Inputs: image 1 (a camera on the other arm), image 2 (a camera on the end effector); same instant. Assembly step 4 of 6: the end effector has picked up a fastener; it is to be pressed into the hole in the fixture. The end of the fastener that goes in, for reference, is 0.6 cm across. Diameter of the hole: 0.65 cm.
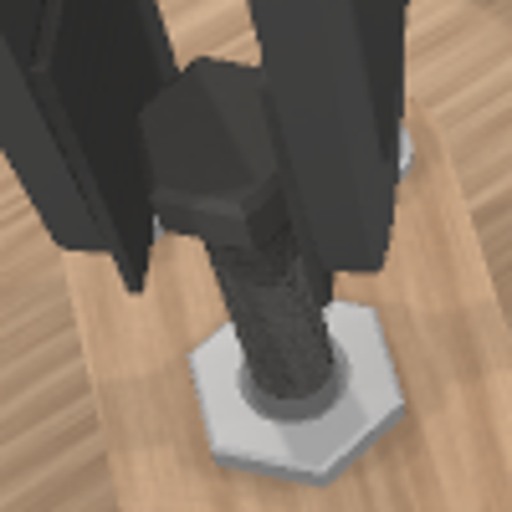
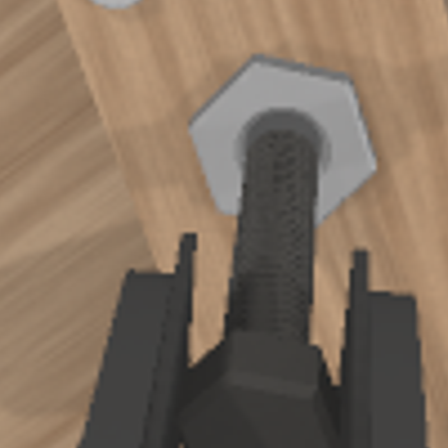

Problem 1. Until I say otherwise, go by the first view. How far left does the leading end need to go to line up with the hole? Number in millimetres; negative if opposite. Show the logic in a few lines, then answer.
Leading end at x=292, y=362, hole at x=294, y=375
Gap along the axis ≈ 1.7 mm
Pushed straight in, it lands at x=294, y=374
Its miss has a component of 0.2 px right
Scale that way ≈ 14.5 px/mm
Offset = 0.2 / 14.5 = 0.0 mm
Answer: 0.0
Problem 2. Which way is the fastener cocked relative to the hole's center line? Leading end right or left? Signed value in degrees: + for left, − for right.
-2
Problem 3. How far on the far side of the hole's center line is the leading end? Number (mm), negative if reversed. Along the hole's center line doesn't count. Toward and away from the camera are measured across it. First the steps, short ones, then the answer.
The first view: leading end at x=292, y=362, hole at x=294, y=375
The second view: leading end at x=282, y=159, hole at x=283, y=151
Let g be the gap along the axis, d the offset away from the first view's camera, and s the offset to the right in the first view
s ≈ 0.0 mm
In the first view it looks 0.9 mm out along the axis: 0.49 g + 0.87 d = 0.9
In the second view it looks 0.7 mm out along the axis: 0.41 g - 0.87 d - 0.29 s = 0.7
Solving: g = 1.8 mm, d = 0.0 mm
Answer: 0.0
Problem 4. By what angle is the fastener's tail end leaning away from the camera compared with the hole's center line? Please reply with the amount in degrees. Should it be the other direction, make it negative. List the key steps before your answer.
If it were straight, the fastener would be seen about 30° from end-on
It's seen about 23° from end-on
Its tail end leans 30 - 23 = 7° towards the camera, so its leading end points away from the camera
Answer: -7
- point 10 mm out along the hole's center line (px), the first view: x=279, y=302
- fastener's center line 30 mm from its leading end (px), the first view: x=229, y=161
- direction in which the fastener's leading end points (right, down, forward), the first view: [-0.02, 0.38, 0.92]
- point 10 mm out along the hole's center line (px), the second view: x=278, y=206
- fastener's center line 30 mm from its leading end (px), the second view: x=260, y=404
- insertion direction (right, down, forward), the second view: [0.02, -0.37, 0.93]
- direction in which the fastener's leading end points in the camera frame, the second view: [0.03, -0.47, 0.88]
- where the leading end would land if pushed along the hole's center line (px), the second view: x=283, y=151
